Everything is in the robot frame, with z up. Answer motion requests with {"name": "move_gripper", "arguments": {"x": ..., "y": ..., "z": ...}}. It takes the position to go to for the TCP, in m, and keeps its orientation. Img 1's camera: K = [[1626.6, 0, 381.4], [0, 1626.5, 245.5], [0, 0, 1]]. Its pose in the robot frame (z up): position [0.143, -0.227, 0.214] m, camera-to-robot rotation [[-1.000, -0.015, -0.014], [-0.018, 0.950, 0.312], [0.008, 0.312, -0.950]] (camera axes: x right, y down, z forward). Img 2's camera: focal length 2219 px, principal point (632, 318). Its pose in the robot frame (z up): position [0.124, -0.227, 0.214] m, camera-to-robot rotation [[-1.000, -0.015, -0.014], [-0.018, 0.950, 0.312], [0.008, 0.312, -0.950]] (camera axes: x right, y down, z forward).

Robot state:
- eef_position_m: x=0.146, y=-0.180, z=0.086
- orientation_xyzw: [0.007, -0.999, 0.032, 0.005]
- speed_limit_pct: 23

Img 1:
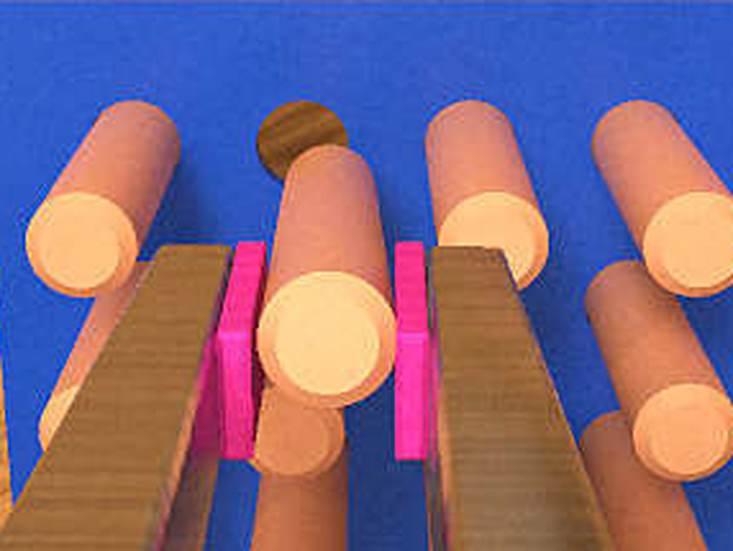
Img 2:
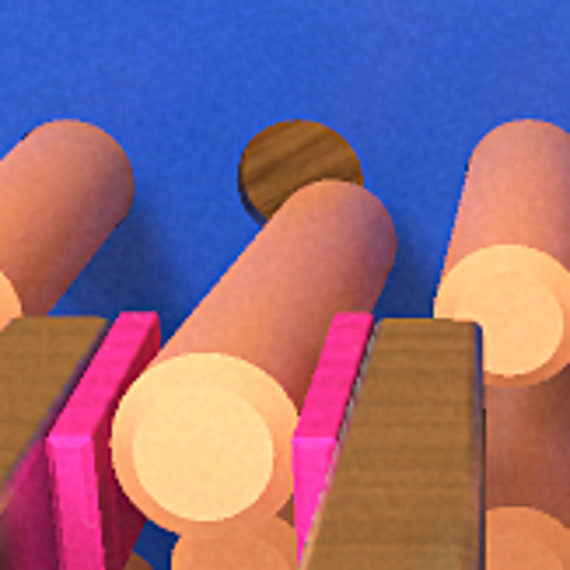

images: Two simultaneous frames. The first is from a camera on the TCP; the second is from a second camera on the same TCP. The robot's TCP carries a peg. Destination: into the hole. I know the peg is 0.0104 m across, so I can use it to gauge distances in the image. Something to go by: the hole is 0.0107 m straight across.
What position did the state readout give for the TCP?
x=0.146, y=-0.180, z=0.086

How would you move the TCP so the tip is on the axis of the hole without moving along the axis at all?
{"name": "move_gripper", "arguments": {"x": 0.149, "y": -0.184, "z": 0.086}}

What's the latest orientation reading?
[0.007, -0.999, 0.032, 0.005]

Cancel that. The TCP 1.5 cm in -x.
{"name": "move_gripper", "arguments": {"x": 0.131, "y": -0.180, "z": 0.086}}
